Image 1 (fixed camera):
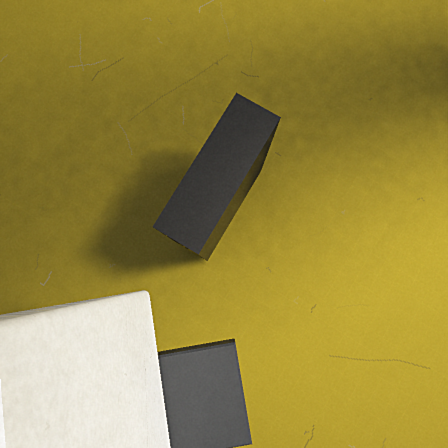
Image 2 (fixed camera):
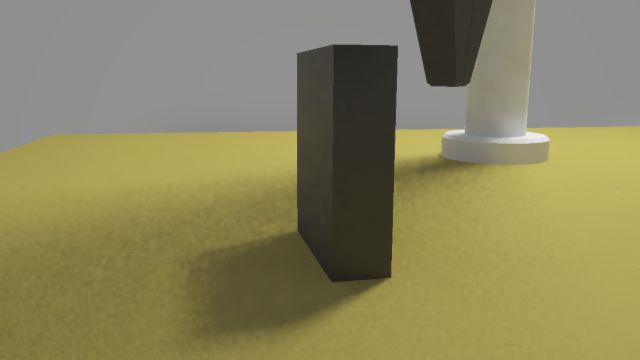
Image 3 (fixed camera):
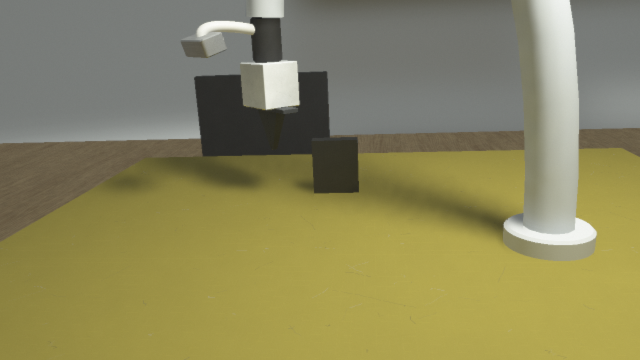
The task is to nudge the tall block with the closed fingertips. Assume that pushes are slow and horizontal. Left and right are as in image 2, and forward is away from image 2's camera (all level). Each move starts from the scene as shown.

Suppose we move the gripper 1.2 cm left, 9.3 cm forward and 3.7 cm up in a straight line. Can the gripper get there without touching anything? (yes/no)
yes

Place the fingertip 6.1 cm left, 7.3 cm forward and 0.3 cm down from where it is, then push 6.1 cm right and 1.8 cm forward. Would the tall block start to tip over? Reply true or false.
true

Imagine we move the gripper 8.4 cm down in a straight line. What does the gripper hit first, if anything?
The table
